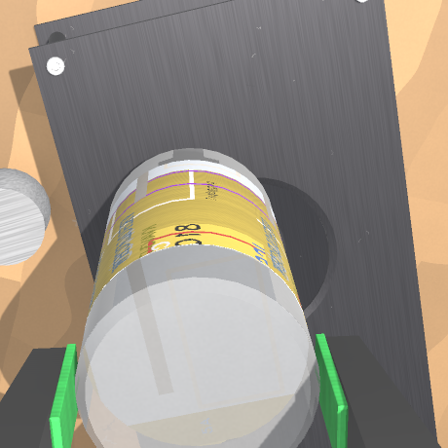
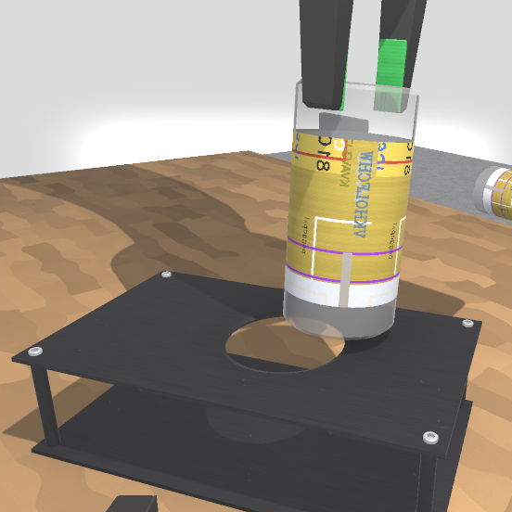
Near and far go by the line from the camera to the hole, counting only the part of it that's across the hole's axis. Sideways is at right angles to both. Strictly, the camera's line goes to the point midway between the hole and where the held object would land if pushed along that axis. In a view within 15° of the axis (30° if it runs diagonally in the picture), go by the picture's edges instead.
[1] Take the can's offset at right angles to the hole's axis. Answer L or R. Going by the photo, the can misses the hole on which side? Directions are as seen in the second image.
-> R
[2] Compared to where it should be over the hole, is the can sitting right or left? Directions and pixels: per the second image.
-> right
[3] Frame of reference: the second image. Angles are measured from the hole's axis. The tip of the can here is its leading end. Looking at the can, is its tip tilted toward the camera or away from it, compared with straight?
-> toward
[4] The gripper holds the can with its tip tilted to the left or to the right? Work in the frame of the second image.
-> The tip is tilted to the left.
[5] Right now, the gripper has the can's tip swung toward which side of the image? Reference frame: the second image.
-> Left
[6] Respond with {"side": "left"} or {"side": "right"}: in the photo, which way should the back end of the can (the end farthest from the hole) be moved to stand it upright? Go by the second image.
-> {"side": "left"}
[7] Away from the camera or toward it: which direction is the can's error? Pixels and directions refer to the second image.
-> Away from the camera.
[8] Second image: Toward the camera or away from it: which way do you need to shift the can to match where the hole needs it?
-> Toward
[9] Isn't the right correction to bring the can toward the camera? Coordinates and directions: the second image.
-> Yes
